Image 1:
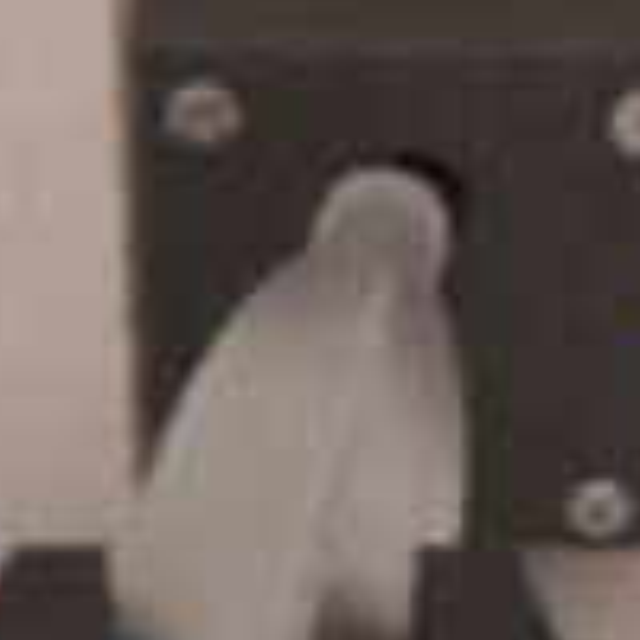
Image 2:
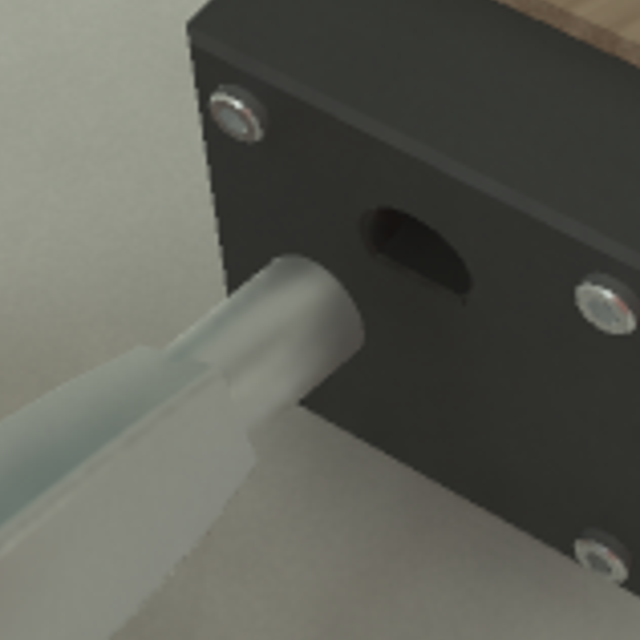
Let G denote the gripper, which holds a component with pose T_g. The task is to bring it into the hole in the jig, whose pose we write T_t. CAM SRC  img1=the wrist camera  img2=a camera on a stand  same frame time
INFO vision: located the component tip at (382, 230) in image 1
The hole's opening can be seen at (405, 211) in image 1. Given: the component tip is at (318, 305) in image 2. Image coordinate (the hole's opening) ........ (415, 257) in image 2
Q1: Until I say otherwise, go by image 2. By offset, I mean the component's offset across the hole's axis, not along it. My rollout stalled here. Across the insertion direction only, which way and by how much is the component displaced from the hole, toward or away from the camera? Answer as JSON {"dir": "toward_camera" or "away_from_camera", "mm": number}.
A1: {"dir": "toward_camera", "mm": 2.7}
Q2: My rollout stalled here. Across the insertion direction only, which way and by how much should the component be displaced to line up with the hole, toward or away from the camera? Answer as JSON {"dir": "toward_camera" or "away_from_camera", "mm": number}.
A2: {"dir": "away_from_camera", "mm": 2.7}
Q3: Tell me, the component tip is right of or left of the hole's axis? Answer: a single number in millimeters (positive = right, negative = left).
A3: -3.2
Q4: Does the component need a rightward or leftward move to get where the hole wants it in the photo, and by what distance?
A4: Rightward, 3.2 mm
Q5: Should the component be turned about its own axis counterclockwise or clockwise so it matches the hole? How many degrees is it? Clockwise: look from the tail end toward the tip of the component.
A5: Clockwise, 26 degrees
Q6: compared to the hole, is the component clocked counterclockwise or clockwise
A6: counterclockwise
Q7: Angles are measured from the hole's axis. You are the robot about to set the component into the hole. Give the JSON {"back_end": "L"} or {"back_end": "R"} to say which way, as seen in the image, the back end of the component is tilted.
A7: {"back_end": "L"}
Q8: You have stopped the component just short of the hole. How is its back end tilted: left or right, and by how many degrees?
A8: Left, 9°
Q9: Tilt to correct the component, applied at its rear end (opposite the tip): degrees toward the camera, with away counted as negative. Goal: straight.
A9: -5°
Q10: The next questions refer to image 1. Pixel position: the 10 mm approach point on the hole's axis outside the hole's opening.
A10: (406, 280)
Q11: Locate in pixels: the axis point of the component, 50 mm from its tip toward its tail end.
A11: (288, 573)
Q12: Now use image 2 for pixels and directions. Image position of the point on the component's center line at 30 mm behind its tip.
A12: (16, 555)
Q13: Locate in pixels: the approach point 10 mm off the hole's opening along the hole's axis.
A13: (339, 351)
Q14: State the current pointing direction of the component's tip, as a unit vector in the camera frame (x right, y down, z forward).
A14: [0.66, -0.47, 0.58]
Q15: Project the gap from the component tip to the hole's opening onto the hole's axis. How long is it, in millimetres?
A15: 9.6 mm
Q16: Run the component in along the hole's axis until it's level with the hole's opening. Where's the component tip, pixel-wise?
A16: (392, 216)
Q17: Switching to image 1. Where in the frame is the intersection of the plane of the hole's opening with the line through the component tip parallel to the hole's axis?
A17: (382, 165)
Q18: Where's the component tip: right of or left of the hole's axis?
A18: Left
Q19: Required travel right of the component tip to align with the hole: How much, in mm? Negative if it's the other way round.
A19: 1.7
